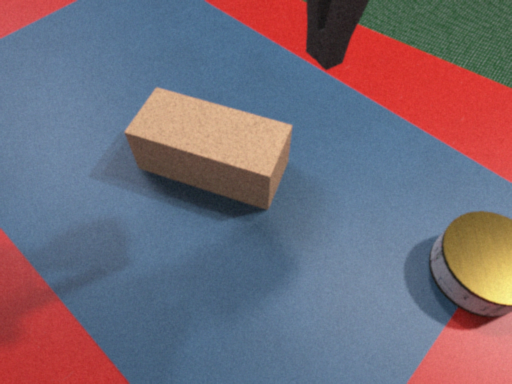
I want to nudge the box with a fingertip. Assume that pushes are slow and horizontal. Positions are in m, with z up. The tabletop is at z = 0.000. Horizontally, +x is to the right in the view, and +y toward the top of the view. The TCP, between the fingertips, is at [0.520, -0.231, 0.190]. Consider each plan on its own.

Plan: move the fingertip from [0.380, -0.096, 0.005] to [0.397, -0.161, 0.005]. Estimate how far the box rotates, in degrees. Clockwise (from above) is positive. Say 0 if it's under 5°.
-34

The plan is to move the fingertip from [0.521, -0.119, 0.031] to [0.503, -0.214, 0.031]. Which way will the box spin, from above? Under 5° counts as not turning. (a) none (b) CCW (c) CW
c

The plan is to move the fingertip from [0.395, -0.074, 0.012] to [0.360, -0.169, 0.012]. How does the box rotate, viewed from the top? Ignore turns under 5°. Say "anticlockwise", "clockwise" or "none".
anticlockwise

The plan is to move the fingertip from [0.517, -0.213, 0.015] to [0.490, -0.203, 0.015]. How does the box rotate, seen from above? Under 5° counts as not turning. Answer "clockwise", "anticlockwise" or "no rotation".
no rotation

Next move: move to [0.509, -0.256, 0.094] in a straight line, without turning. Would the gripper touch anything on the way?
No.

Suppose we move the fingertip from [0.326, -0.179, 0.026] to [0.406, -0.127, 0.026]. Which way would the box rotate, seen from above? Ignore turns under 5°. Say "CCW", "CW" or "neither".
CW

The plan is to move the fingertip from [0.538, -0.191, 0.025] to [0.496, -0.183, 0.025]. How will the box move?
It slides along with almost no turn.

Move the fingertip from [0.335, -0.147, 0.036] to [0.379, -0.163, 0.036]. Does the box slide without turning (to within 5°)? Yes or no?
Yes

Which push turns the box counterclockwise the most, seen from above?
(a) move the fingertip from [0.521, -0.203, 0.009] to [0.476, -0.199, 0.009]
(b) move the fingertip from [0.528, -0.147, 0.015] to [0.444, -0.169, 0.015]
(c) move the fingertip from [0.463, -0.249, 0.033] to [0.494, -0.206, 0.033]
(c)

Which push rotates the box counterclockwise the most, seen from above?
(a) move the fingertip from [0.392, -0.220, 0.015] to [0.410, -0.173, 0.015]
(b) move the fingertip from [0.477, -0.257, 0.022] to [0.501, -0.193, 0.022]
(b)
